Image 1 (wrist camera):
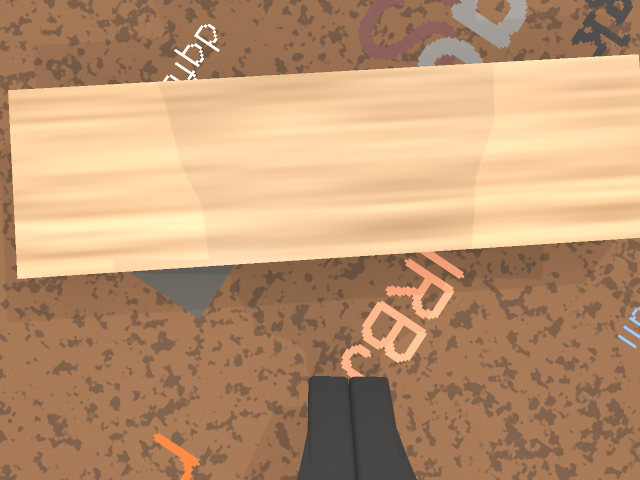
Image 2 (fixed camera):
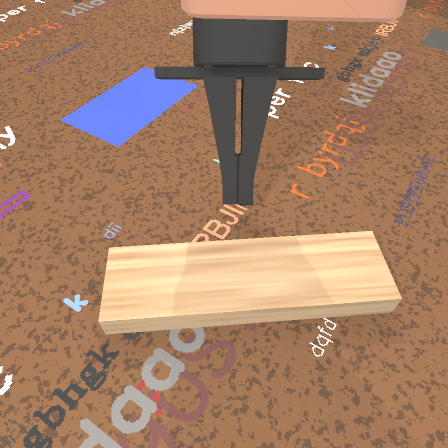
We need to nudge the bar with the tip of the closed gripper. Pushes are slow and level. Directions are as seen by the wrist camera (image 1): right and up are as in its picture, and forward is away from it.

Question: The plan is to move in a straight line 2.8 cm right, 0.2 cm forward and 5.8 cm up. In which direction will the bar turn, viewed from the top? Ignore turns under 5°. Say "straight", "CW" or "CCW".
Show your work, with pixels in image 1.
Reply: The push goes from [347, 393] to [461, 156].
In image 1, it goes mostly up.
The center of mass is at [332, 169].
The push's line passes right of the center of mass.
Pushing up, right of the center of mass, turns it counterclockwise.
Answer: CCW
